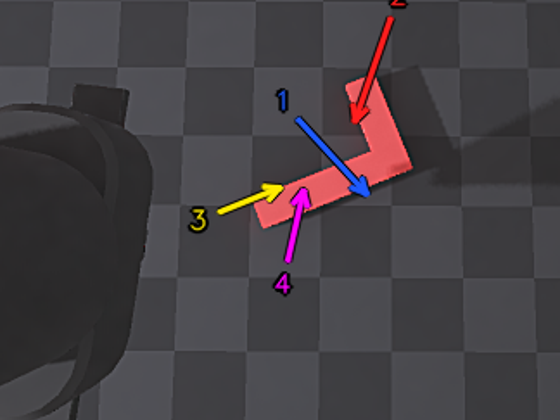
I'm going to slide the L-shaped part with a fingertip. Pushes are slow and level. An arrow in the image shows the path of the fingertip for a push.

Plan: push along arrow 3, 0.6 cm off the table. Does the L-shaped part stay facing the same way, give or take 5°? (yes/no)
yes
